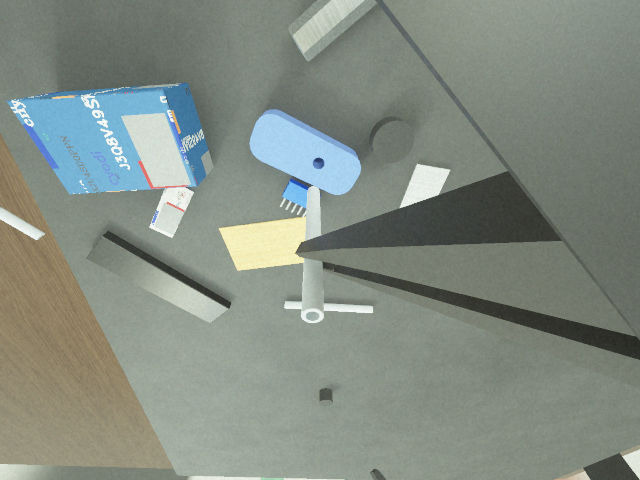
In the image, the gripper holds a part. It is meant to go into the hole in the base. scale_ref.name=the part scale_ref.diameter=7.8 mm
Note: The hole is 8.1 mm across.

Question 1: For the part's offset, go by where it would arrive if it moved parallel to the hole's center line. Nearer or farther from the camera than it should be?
farther
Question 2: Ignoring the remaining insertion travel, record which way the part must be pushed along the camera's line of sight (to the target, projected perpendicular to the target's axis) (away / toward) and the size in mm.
Toward, 9.3 mm
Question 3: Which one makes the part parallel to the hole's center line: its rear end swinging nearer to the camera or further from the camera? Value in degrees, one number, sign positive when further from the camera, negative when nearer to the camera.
0
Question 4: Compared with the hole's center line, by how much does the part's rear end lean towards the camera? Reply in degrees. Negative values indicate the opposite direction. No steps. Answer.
0
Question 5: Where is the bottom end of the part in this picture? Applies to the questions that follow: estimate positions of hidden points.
x=313, y=191
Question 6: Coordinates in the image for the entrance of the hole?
x=318, y=163
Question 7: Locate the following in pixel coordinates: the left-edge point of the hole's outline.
x=312, y=163
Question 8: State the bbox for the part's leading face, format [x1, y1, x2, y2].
[307, 186, 319, 197]
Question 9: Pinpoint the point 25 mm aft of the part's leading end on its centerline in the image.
x=313, y=211
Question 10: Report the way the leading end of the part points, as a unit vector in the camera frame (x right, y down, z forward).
[-0.02, -0.59, 0.81]
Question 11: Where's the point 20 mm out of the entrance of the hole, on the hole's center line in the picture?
x=319, y=174
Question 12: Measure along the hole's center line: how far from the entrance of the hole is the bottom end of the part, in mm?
24.6 mm
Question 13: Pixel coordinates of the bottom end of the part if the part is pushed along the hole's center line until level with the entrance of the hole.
x=313, y=176
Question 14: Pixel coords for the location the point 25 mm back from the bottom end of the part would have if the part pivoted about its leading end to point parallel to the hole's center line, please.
x=313, y=211
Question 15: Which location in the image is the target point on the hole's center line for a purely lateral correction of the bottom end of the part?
x=319, y=177
